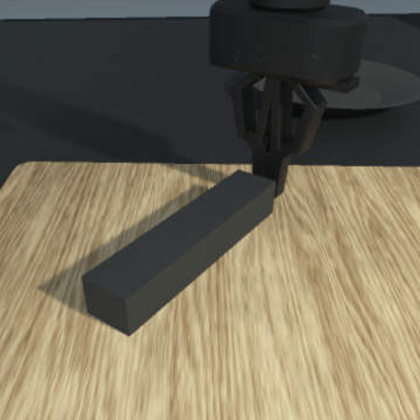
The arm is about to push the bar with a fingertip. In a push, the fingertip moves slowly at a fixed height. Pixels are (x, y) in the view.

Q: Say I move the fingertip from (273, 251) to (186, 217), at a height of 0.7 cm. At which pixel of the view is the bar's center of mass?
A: (192, 239)

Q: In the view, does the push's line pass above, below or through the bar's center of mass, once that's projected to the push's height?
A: Above it

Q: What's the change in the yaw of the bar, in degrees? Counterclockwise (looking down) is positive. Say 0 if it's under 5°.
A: 35
